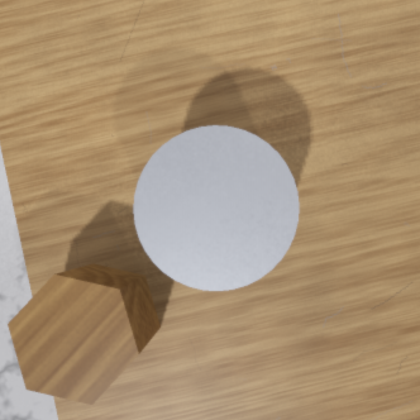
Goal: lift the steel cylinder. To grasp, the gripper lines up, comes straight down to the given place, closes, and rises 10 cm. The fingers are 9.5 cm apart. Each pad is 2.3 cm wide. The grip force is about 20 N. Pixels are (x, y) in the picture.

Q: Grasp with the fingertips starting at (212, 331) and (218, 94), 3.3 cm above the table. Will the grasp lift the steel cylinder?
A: Yes
